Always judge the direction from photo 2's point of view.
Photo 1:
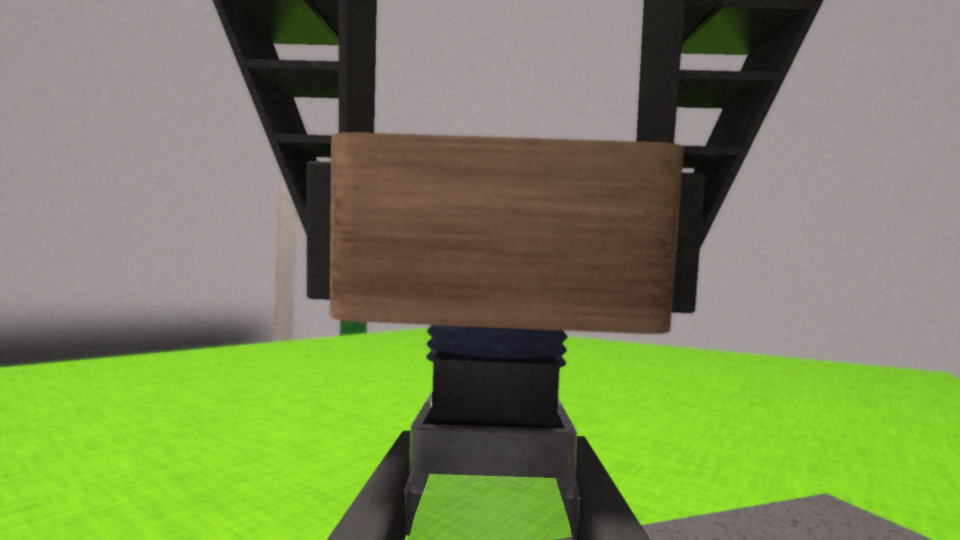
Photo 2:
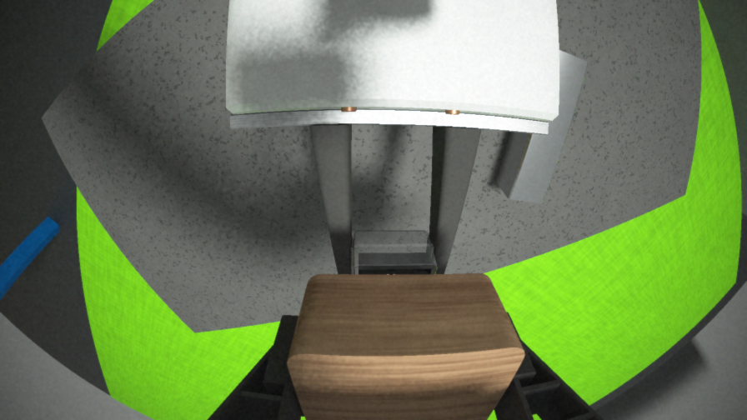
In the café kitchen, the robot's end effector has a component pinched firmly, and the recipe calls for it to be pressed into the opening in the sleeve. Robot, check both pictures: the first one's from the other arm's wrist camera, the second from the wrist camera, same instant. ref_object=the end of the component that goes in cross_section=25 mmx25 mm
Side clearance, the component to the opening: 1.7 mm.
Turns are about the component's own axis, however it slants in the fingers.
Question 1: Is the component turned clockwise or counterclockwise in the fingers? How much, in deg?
0 deg
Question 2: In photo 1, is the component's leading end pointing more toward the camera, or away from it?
away
